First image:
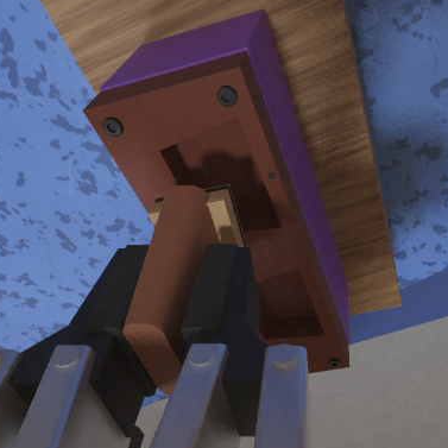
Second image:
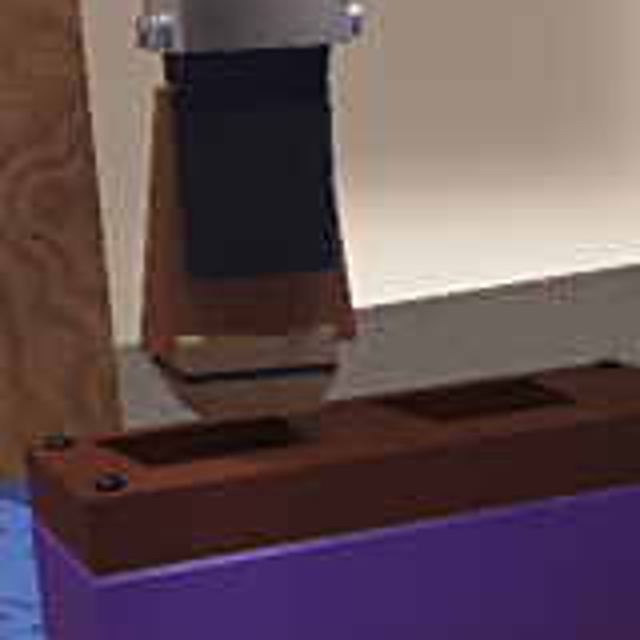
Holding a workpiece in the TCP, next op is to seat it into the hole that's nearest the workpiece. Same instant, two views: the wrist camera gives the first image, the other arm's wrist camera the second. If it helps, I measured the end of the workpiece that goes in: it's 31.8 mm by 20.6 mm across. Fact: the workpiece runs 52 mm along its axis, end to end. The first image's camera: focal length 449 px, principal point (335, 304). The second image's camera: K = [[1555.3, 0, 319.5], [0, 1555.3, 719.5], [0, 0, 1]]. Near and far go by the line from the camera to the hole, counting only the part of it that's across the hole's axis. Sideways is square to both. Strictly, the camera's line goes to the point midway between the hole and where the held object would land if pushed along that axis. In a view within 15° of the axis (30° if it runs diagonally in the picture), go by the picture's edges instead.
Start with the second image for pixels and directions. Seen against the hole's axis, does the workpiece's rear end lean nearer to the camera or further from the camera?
Nearer
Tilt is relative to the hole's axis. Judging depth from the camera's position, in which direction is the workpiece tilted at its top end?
Toward the camera's position
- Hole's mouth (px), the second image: (208, 440)
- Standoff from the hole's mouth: 6.2 mm
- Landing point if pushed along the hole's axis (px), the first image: (216, 209)
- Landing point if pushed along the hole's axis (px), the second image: (254, 441)
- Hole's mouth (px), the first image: (222, 186)
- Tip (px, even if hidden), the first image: (212, 221)
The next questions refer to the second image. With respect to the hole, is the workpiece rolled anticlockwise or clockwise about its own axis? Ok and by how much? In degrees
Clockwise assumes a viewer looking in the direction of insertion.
Clockwise, 9°
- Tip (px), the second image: (252, 406)
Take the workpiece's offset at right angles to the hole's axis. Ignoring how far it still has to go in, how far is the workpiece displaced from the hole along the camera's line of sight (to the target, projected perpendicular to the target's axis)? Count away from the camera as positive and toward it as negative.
-2.5 mm
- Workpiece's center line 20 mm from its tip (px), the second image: (246, 288)
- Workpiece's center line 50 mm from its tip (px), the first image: (163, 356)
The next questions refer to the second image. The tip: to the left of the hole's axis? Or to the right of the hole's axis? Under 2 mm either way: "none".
Right
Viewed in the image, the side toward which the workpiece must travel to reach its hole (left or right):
Left
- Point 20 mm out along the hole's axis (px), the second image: (199, 325)
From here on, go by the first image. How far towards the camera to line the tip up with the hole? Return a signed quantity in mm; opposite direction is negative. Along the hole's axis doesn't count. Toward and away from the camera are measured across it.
8.5
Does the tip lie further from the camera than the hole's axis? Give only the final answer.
Yes
